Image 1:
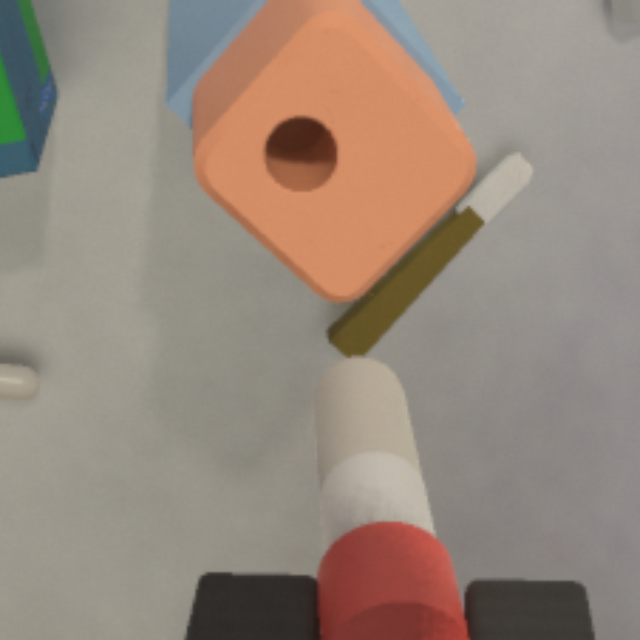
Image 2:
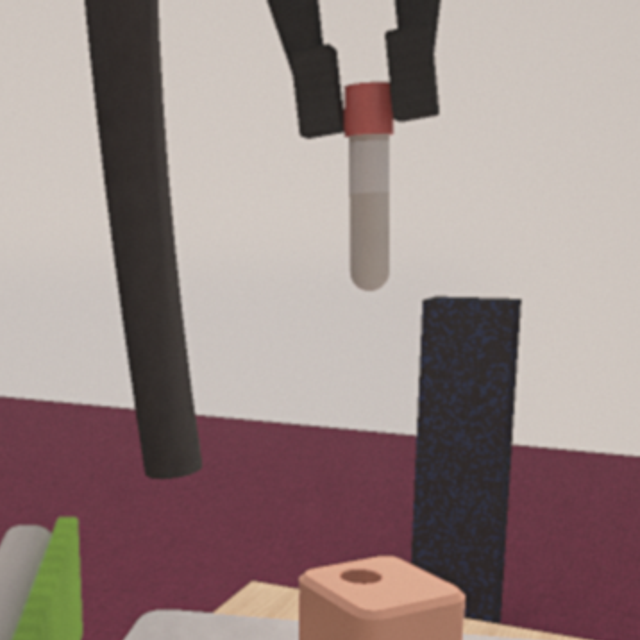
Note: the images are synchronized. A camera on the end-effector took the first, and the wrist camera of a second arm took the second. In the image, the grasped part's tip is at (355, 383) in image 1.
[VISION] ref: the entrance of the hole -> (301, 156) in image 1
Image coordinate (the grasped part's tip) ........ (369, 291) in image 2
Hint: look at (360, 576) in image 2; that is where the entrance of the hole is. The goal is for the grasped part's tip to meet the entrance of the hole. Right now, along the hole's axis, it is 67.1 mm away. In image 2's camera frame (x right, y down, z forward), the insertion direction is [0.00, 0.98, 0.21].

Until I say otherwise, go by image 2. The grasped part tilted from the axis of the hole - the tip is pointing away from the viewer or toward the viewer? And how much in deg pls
away, 1°

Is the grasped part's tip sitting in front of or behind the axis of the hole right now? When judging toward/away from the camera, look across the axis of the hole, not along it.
in front

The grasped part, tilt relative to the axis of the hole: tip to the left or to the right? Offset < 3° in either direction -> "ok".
ok

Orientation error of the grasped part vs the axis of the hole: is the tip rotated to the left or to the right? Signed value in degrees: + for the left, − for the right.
-2
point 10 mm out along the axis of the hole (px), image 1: (306, 178)
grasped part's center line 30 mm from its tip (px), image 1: (382, 558)
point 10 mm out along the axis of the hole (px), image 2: (362, 535)
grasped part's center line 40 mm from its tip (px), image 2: (368, 100)
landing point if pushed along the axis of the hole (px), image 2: (360, 579)
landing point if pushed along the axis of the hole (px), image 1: (304, 170)
